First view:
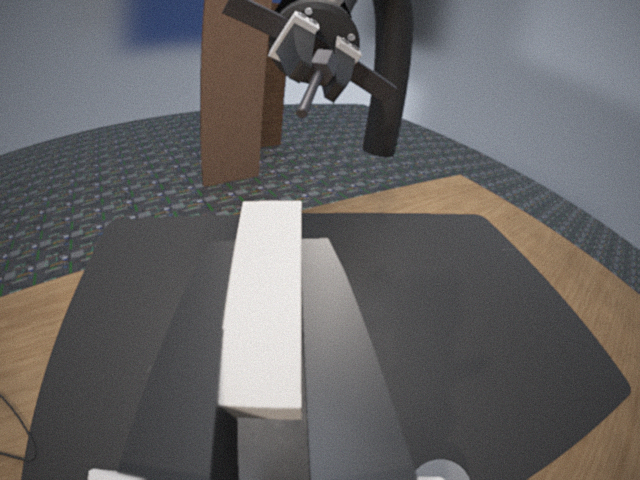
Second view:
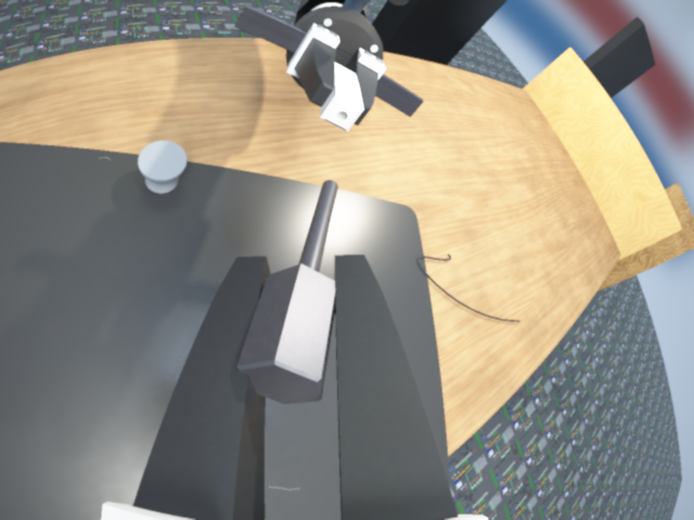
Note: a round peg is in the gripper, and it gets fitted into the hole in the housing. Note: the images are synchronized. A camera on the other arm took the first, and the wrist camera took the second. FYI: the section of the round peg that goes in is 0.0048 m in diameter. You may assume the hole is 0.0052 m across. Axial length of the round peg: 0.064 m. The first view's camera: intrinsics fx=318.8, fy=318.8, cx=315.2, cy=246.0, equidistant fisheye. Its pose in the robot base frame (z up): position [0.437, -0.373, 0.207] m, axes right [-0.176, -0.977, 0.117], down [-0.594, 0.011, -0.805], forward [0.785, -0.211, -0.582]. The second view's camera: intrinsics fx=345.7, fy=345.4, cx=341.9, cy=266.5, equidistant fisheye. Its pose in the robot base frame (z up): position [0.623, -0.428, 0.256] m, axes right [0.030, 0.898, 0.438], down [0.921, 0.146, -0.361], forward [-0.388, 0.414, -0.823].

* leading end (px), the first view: (301, 113)
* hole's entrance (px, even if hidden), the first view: (273, 215)
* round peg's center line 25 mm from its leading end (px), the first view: (312, 88)
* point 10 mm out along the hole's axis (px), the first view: (276, 191)
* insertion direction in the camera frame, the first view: [0.03, 0.77, -0.64]
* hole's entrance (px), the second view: (342, 116)
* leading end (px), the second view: (330, 186)
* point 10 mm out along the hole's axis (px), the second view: (342, 126)
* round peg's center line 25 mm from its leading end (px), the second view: (316, 237)
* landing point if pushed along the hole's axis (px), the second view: (329, 107)
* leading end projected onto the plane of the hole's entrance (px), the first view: (299, 212)
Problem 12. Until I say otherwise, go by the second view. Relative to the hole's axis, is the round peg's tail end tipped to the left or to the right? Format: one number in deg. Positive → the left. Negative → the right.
+8
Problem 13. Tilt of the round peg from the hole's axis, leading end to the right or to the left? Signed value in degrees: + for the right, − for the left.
+8
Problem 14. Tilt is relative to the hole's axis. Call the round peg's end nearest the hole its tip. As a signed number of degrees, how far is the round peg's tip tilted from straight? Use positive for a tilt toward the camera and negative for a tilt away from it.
-8°
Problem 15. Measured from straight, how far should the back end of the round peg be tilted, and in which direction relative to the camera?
8°, away from the camera
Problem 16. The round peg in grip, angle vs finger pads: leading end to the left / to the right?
right
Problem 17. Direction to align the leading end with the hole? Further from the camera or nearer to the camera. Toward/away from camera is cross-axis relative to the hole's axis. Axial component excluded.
further
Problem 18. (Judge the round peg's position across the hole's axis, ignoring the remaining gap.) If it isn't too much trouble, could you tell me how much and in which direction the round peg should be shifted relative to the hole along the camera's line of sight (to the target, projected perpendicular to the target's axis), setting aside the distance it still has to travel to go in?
5 mm away from the camera
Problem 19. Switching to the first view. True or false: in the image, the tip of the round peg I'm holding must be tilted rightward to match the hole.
True
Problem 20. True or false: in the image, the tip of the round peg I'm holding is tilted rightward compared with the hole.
False
